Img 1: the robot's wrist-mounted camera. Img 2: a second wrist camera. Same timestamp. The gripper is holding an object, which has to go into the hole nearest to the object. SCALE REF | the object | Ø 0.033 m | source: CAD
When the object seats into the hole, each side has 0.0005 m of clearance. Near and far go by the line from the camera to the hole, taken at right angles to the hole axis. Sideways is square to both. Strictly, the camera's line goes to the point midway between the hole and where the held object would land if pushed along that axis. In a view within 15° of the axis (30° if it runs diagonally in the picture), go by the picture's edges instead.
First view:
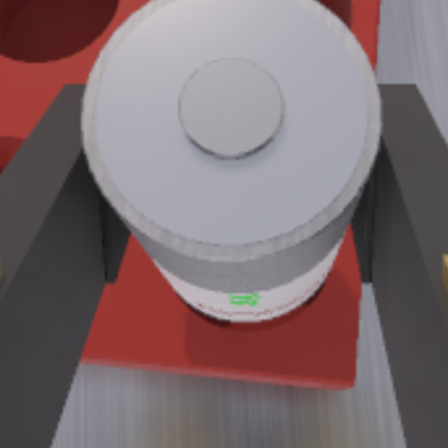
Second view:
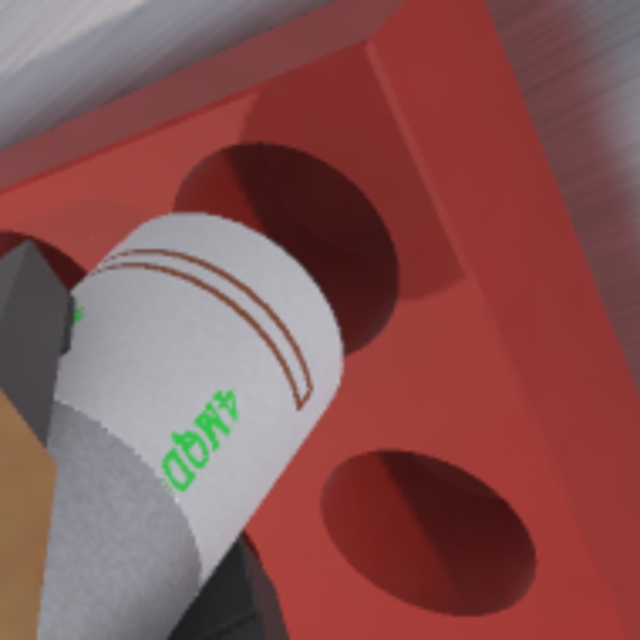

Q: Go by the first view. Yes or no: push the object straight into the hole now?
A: Yes. It's lined up and straight, so slide it straight in.
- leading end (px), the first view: (246,227)
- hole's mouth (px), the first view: (248,243)
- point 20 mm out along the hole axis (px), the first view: (245,221)
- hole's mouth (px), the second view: (279,258)
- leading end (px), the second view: (222,327)
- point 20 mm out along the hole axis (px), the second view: (209,340)
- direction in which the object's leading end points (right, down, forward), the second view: [0.53, -0.61, 0.58]
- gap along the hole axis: 17.2 mm
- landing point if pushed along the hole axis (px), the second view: (282,257)
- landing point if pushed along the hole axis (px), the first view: (248,245)
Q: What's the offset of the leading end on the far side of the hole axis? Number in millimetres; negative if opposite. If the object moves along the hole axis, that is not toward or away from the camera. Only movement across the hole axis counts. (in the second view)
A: -0.4
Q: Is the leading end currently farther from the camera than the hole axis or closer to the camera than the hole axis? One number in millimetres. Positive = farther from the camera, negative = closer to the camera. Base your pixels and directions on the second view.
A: -0.4
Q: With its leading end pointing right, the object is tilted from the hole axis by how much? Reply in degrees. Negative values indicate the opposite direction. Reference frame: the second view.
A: 0
